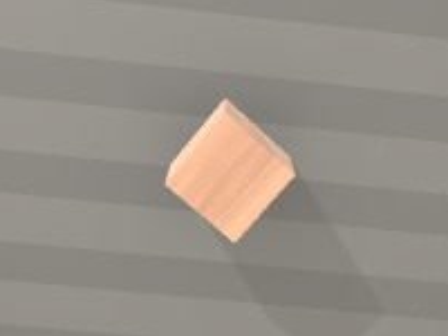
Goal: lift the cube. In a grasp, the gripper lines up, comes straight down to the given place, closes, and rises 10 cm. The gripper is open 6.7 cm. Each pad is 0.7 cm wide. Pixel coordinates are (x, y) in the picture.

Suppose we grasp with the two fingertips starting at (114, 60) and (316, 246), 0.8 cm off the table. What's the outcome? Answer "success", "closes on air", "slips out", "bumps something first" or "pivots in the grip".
success
